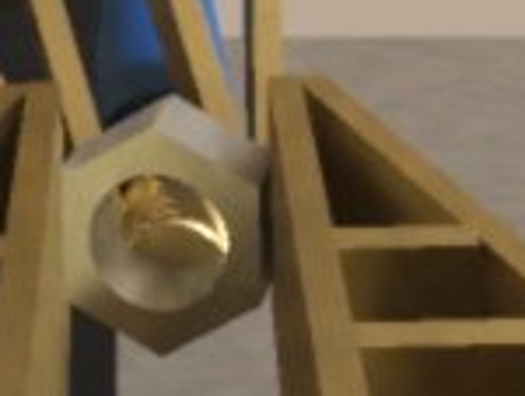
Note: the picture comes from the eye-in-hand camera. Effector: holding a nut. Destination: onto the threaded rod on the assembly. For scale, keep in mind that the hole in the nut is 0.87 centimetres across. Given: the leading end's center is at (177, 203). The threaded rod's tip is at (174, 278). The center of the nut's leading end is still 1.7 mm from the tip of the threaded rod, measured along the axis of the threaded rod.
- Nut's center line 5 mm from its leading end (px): (162, 232)
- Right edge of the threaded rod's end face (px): (232, 274)
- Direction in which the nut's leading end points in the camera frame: [0.22, -0.13, 0.97]
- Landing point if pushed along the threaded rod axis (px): (176, 196)

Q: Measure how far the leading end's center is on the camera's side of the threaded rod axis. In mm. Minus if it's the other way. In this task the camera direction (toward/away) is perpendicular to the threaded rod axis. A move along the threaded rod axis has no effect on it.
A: 5

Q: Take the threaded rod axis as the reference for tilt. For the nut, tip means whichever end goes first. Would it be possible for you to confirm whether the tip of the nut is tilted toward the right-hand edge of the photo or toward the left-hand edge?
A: It is tilted toward the right-hand edge.

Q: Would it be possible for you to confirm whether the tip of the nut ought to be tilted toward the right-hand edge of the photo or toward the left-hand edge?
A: It ought to be tilted toward the left-hand edge.

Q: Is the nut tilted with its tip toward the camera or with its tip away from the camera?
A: It's tilted 4° with its tip toward the camera.

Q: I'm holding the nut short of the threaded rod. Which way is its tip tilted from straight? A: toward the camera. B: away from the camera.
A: A
